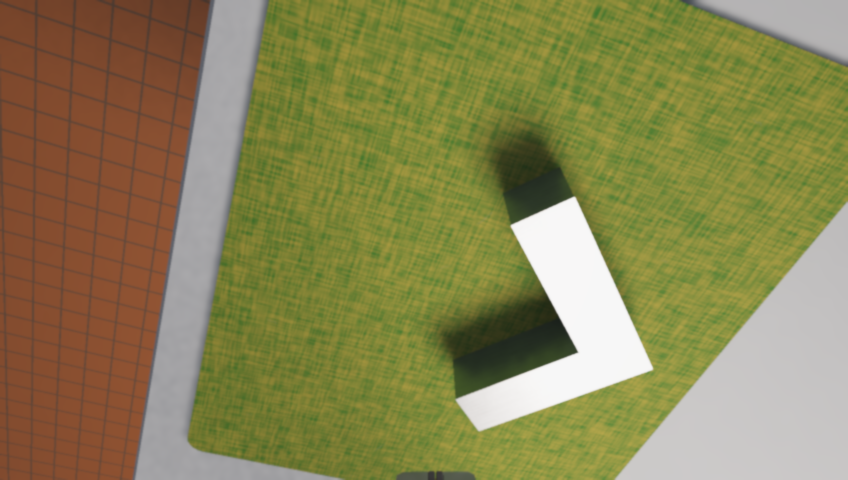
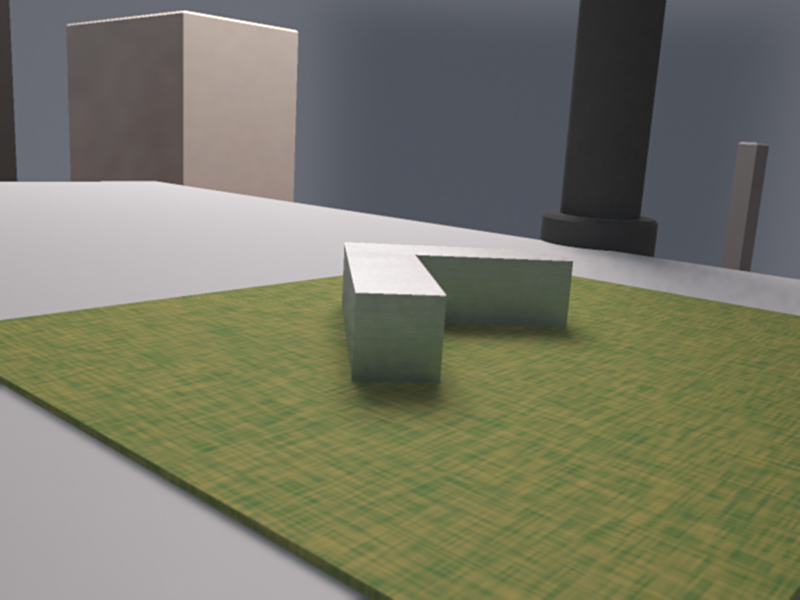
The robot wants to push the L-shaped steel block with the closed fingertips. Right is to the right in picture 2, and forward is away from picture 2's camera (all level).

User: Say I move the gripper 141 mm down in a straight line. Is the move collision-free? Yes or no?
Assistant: Yes
